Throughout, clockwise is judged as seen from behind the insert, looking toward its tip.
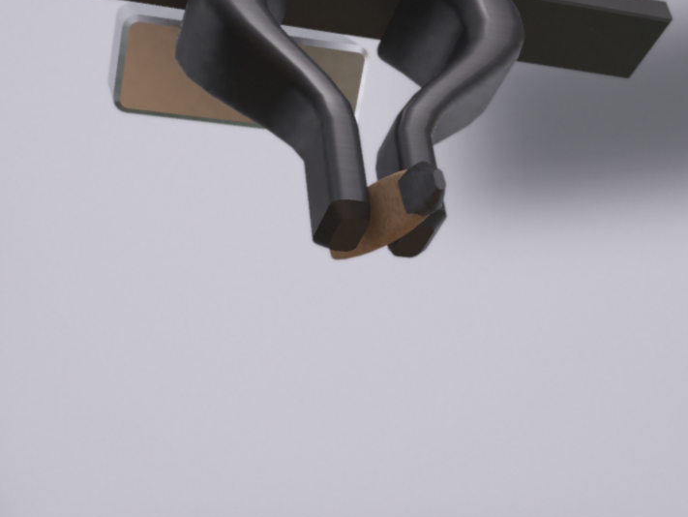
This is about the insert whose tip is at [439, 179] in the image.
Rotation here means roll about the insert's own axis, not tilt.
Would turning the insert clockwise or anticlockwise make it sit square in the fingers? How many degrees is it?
18° anticlockwise
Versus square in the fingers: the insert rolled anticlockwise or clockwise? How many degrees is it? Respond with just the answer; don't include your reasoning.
18° clockwise
